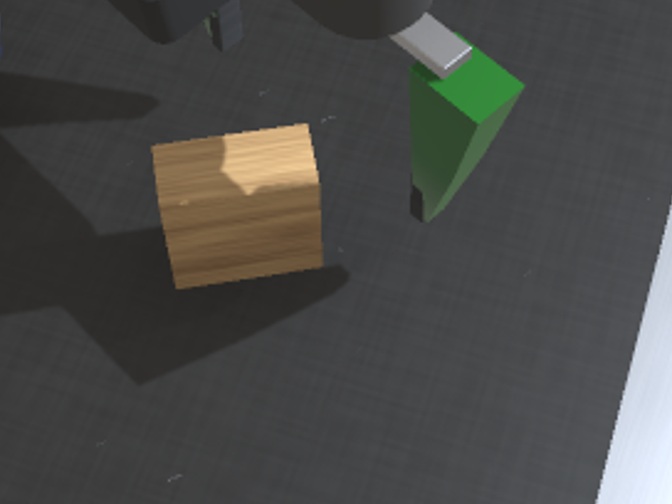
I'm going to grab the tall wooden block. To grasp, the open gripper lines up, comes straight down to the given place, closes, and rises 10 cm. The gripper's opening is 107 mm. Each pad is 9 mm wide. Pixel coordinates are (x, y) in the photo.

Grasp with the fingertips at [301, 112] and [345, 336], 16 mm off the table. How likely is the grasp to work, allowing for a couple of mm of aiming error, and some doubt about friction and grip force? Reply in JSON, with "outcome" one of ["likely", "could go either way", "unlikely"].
{"outcome": "could go either way"}
